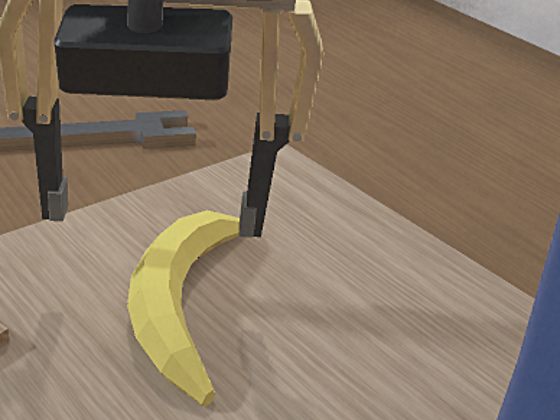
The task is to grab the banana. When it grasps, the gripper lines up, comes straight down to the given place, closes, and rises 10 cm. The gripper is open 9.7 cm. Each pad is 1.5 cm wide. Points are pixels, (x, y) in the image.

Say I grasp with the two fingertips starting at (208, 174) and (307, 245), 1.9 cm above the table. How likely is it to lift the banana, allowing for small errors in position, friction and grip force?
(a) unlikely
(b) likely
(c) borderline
a
